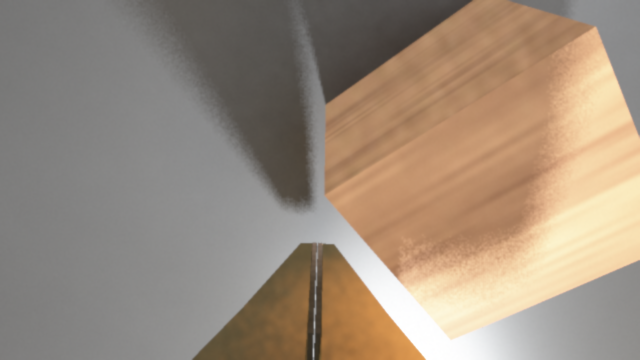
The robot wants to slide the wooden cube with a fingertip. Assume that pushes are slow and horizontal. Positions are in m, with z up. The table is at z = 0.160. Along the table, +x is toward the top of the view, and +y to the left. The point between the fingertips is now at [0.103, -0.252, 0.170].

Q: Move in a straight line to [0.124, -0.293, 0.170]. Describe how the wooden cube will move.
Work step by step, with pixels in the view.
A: The push goes from [316, 264] to [478, 202].
In the view, it goes mostly right.
The center of mass is at [467, 159]. Projected to the push's height, it's at [453, 138].
The push's line passes below the center of mass.
Pushing right, below the center of mass, turns it counterclockwise.
Answer: It slides, and turns counterclockwise by about 50° (seen from above).

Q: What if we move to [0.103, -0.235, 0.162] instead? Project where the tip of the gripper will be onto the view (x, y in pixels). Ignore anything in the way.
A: [257, 243]

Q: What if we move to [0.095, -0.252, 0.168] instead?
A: [317, 277]
